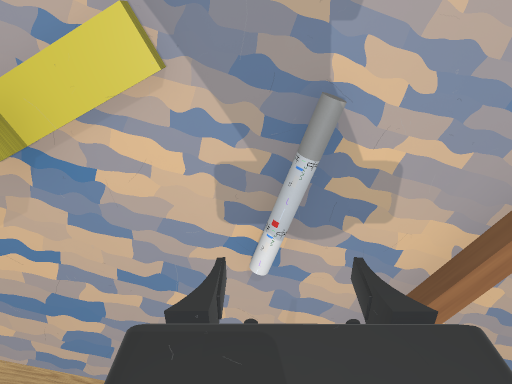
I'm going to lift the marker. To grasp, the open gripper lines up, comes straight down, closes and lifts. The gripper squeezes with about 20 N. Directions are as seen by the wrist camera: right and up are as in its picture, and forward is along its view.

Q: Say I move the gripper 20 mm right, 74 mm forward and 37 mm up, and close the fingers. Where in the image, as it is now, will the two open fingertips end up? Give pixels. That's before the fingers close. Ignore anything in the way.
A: (264, 191) and (351, 190)

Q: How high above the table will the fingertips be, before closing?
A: 6 mm

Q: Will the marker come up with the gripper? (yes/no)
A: yes
